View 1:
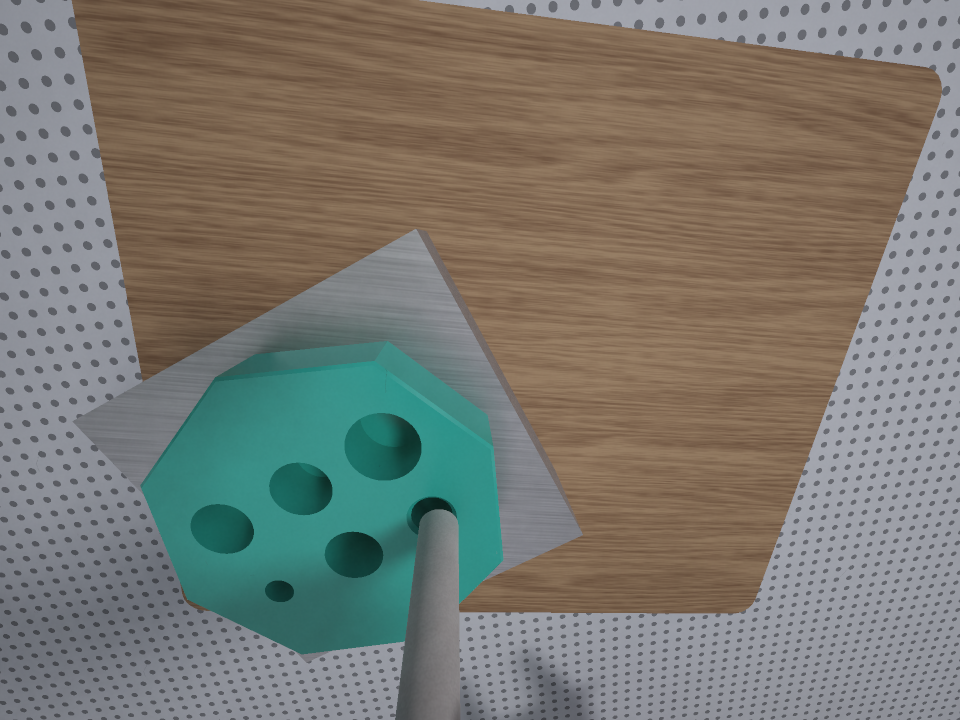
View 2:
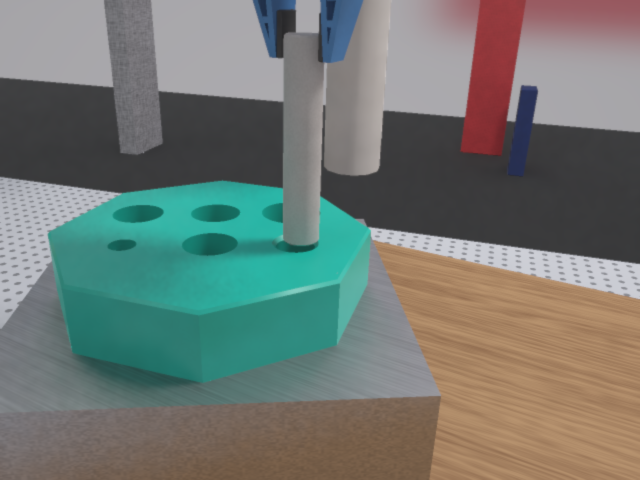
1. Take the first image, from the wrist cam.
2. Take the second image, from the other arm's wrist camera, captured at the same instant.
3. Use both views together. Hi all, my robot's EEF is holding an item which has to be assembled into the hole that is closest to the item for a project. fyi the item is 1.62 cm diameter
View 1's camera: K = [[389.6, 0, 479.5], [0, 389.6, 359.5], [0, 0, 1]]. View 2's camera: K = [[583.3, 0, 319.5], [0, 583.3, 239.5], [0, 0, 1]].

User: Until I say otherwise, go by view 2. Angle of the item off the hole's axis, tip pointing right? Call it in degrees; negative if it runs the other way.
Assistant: 0
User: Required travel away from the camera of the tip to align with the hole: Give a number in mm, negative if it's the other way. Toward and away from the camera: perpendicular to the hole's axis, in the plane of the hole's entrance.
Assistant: 2
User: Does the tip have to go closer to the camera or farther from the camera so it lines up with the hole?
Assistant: Farther
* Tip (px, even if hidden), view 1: [438, 524]
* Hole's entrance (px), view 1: [431, 517]
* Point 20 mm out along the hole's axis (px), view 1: [428, 554]
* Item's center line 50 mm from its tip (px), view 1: [432, 642]
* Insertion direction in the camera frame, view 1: [-0.06, -0.30, 0.95]
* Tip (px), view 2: [300, 239]
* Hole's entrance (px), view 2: [295, 242]
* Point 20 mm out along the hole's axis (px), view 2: [296, 201]
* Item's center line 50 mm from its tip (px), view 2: [302, 129]
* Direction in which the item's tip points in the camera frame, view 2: [-0.03, 0.91, 0.40]
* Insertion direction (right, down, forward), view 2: [-0.03, 0.91, 0.40]
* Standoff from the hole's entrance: 3 mm
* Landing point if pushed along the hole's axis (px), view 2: [300, 245]
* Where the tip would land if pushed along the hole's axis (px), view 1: [439, 519]
